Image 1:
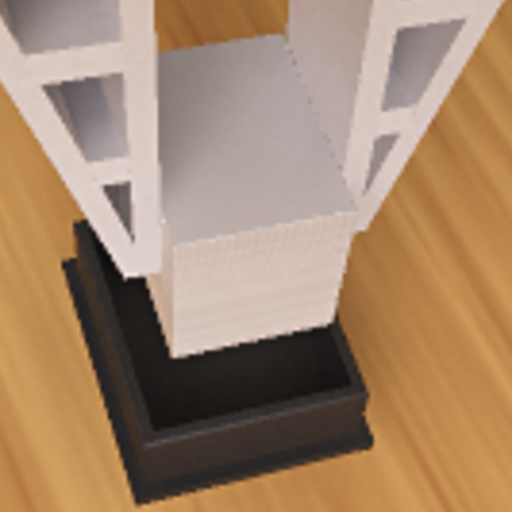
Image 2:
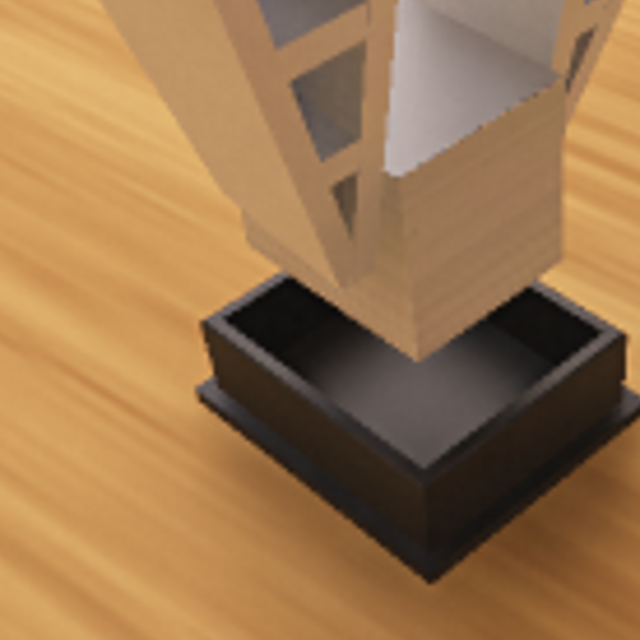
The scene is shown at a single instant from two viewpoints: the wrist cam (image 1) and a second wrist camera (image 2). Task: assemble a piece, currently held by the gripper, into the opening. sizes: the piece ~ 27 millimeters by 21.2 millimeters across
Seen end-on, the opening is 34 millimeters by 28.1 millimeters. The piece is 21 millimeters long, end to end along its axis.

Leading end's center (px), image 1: (222,255)
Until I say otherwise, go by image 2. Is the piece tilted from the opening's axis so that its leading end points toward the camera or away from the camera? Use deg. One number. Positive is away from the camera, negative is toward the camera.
0
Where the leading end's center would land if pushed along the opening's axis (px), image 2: (411,327)
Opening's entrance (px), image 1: (218,305)
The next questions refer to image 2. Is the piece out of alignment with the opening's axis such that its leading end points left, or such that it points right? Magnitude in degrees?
0°
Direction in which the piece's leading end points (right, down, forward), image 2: [0.04, 0.59, 0.81]
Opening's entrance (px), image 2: (410,325)
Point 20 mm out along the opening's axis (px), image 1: (226,206)
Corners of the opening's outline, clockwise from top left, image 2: (221,319), (399,205), (604,332), (423,468)
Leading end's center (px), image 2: (403,254)
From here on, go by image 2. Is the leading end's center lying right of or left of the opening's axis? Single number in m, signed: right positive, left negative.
0.0001
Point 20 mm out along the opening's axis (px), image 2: (393,175)
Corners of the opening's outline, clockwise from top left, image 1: (88,227), (276,192), (353,385), (153,431)
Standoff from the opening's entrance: 0.0103 m
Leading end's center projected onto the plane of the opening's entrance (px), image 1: (218,303)
